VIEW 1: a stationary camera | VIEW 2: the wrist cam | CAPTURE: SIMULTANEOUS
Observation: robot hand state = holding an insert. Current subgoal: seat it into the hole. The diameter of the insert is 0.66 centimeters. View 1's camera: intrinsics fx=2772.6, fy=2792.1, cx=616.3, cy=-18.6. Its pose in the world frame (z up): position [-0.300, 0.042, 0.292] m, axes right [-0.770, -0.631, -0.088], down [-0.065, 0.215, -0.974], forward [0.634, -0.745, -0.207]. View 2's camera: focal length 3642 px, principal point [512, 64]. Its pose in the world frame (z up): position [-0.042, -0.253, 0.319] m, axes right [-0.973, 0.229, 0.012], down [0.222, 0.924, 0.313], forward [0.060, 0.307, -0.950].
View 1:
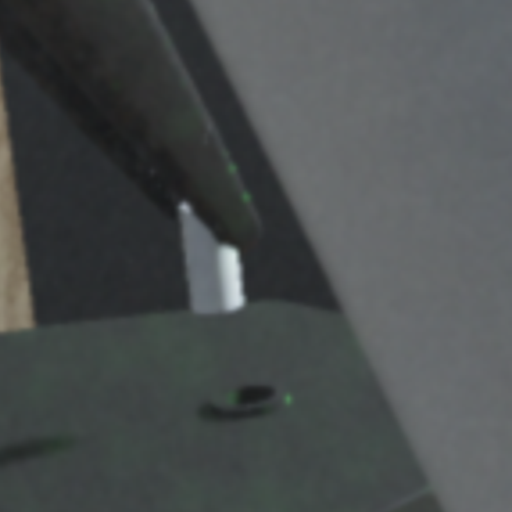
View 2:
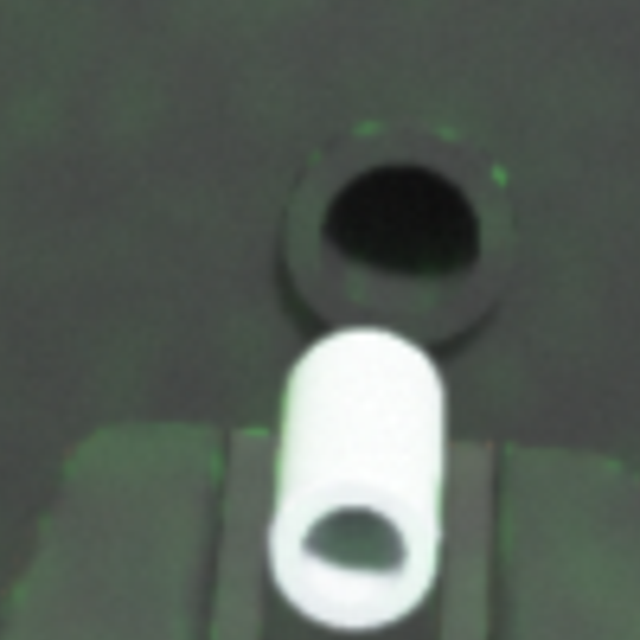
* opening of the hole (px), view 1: [249, 395]
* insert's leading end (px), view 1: [217, 305]
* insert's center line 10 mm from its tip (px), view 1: [208, 234]
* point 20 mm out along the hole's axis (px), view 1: [232, 253]
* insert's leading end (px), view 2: [363, 405]
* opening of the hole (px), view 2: [400, 238]
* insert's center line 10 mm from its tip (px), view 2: [357, 507]
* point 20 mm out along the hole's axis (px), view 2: [392, 416]
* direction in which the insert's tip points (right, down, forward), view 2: [-0.01, -0.31, 0.95]
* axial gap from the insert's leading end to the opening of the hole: 13.1 mm
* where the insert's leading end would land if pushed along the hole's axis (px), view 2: [371, 289]
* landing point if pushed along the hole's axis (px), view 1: [228, 398]

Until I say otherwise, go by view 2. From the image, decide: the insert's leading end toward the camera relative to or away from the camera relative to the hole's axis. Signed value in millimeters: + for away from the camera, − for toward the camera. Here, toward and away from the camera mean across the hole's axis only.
2.6

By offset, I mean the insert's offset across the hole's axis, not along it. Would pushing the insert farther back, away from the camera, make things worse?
Yes
